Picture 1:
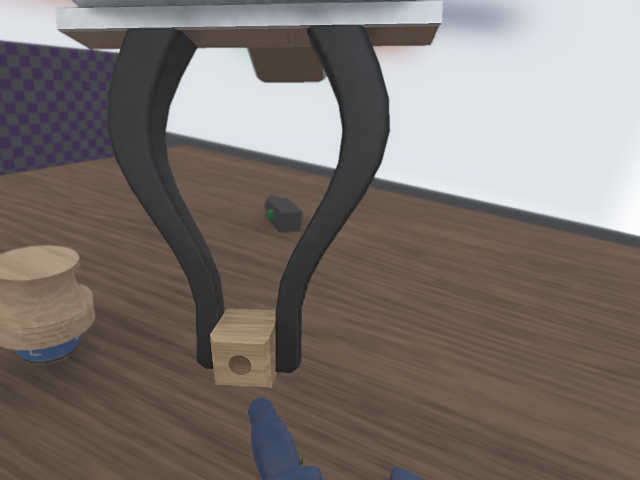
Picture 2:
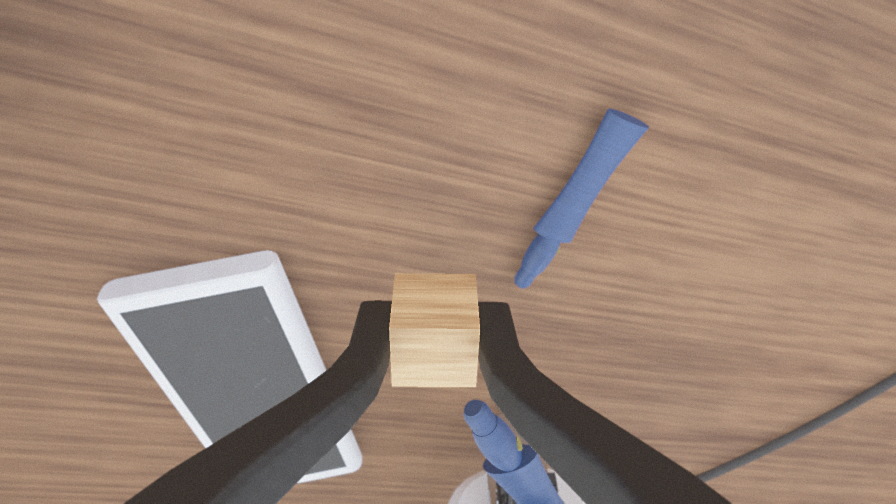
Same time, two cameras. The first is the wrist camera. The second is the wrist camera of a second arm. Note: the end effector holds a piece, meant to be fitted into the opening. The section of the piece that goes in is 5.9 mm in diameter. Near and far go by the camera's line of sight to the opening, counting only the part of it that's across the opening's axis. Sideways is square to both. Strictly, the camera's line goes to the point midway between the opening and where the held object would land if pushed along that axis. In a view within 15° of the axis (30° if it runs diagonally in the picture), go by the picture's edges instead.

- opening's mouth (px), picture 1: (239, 365)
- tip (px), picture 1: (258, 404)
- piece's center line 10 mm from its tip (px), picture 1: (270, 437)
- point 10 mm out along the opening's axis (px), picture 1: (228, 390)
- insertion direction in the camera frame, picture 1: [0.08, -0.33, 0.94]
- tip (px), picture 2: (472, 407)
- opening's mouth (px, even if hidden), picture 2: (433, 360)
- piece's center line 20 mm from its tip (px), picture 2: (507, 455)
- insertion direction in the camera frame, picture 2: [0.02, -0.82, -0.57]
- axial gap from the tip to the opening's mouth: 14 mm
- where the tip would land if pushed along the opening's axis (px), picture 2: (476, 360)
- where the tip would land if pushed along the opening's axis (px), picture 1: (271, 367)

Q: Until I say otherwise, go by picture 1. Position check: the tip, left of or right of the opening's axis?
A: right

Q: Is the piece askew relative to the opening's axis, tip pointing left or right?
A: left

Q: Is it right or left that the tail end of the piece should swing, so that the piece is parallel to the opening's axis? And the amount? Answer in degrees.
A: 26° left
